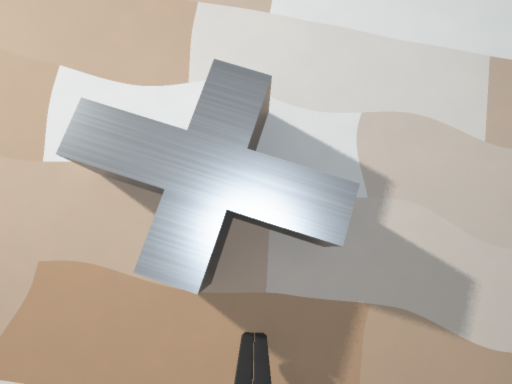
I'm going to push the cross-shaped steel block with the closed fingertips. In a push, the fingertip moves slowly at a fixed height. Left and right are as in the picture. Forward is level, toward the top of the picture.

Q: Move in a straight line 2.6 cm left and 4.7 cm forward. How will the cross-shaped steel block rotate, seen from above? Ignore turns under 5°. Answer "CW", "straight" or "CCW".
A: CW
